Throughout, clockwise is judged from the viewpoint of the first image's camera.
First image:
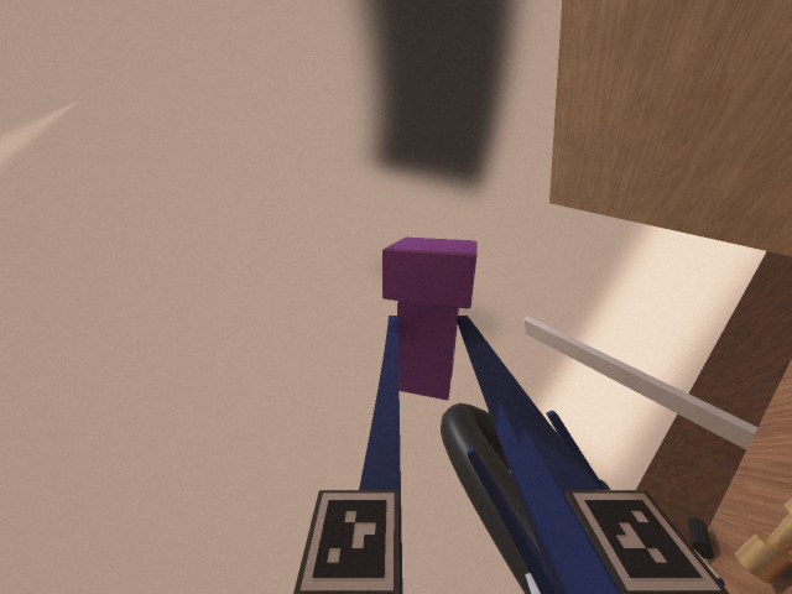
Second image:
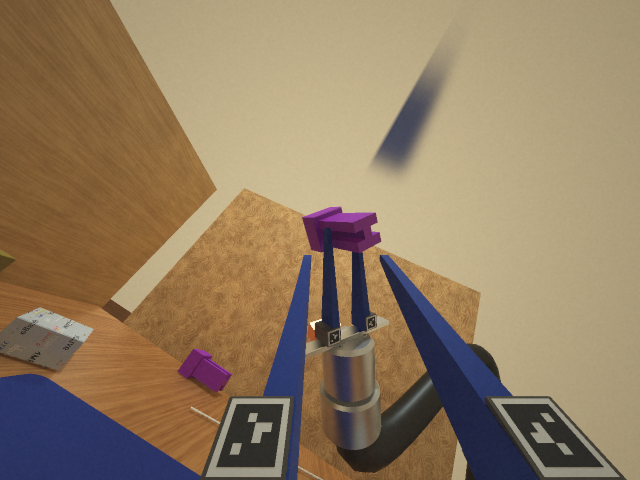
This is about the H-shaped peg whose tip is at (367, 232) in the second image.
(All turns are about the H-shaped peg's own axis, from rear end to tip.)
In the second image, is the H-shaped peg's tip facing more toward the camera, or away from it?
toward

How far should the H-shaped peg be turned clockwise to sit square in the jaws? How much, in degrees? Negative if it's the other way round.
-15.7

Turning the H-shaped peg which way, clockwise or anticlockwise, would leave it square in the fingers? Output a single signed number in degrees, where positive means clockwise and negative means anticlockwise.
-15.7
